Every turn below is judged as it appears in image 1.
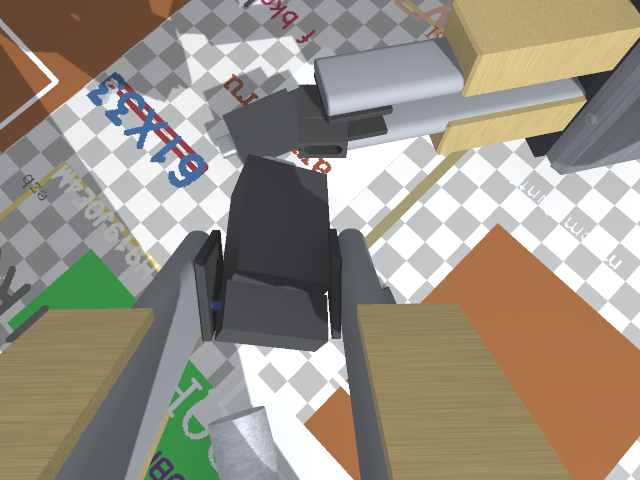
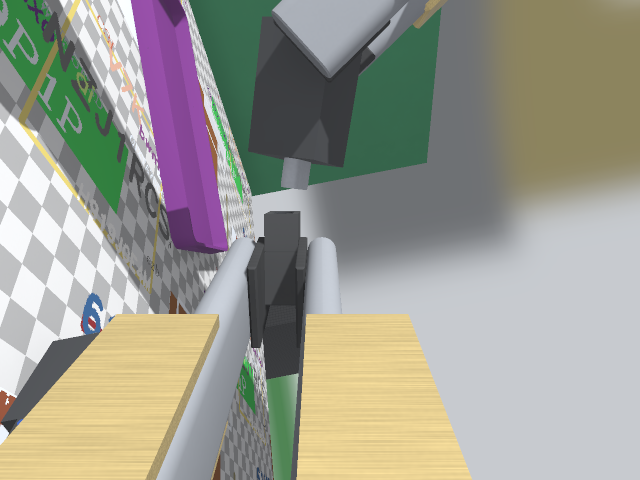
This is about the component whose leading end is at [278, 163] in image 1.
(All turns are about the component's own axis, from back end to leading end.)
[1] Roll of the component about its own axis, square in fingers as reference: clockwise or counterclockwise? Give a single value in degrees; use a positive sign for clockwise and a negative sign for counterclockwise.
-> +22

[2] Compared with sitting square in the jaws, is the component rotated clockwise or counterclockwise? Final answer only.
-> Clockwise
